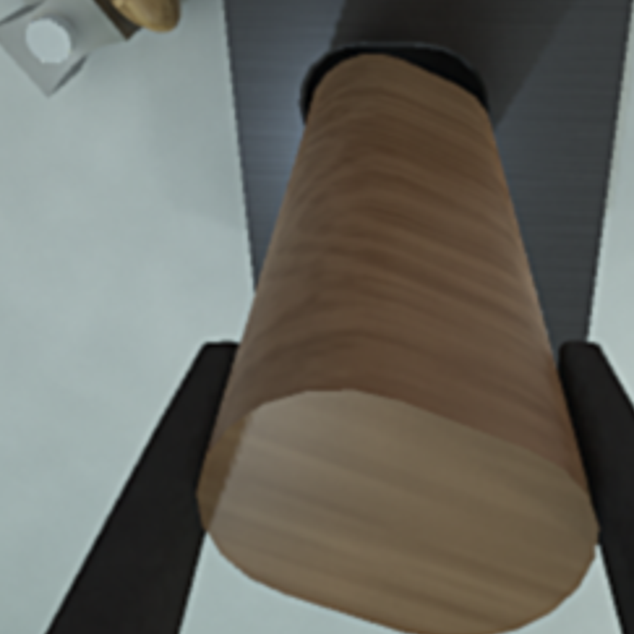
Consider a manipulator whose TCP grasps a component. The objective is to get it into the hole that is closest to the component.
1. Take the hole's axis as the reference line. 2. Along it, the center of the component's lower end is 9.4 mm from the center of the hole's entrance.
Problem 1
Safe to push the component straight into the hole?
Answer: No. Tilt the component's rear end 3° left and 4° away from the camera, pivoting on its tip. Roll it 25° counterclockwise, as seen from its rear end. Move the component 2.9 mm left and 0.7 mm toward the camera. Then slide it straight in.
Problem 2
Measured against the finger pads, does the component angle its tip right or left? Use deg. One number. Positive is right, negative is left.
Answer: 0
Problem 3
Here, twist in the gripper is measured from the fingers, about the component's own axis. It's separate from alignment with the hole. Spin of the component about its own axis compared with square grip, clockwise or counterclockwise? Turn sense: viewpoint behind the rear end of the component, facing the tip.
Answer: Clockwise
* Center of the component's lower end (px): (402,129)
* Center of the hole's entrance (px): (393,107)
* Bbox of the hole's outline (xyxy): [303, 47, 483, 164]
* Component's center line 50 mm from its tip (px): (401,234)
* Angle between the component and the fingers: 0°
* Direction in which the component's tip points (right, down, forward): [0.00, -0.43, 0.90]
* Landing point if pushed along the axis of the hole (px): (404,112)
